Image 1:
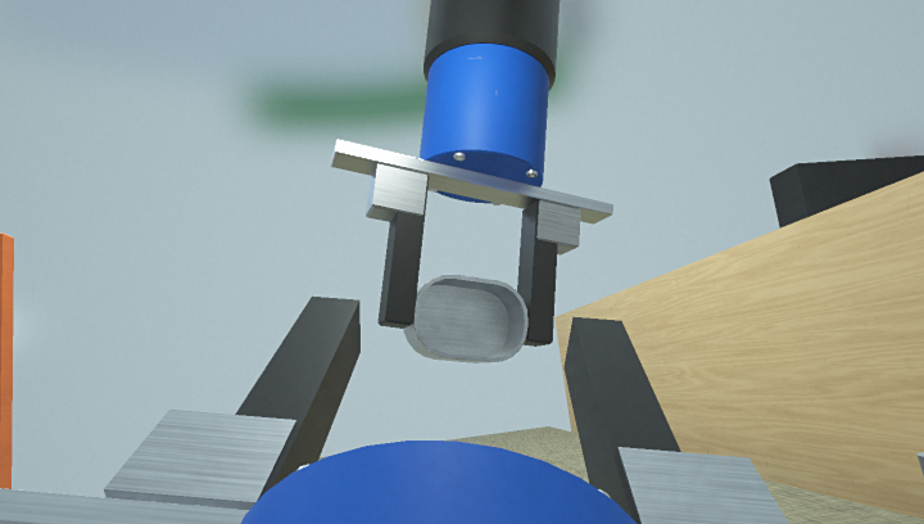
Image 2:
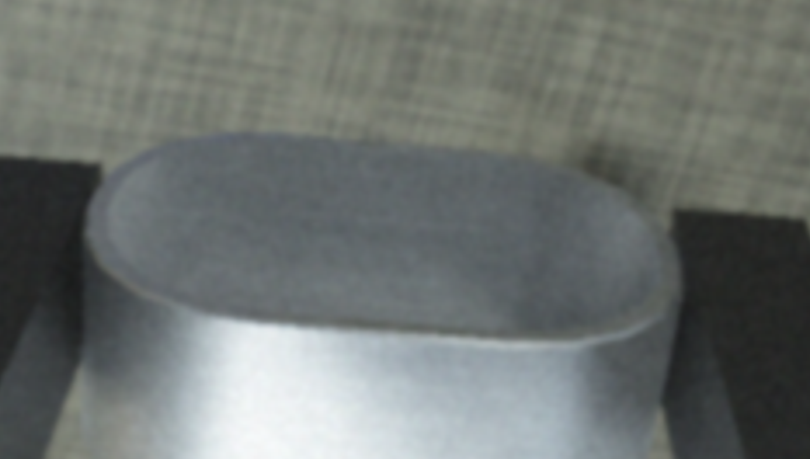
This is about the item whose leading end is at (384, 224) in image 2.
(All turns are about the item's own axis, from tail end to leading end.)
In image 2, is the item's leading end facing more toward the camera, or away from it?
toward

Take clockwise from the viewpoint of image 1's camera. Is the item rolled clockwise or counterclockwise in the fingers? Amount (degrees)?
1 degree counterclockwise

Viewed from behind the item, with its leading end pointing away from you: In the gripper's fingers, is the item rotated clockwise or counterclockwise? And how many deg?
1 degree clockwise
